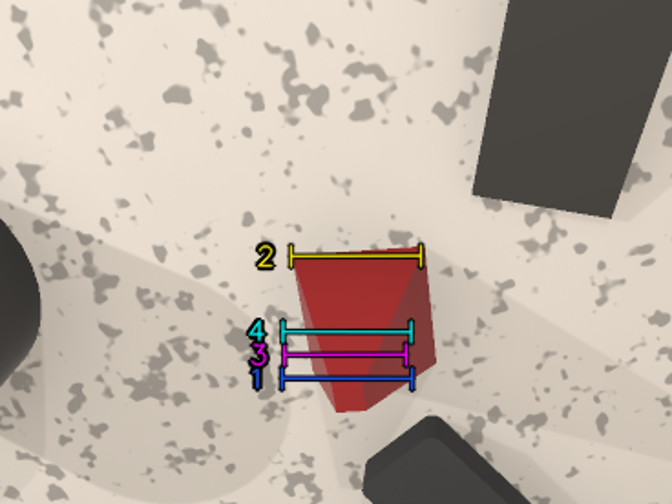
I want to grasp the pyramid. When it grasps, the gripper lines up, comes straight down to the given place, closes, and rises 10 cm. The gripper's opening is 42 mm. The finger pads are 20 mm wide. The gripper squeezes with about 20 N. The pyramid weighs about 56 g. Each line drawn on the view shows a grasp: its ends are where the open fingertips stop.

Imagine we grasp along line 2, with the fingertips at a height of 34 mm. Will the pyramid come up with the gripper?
No.
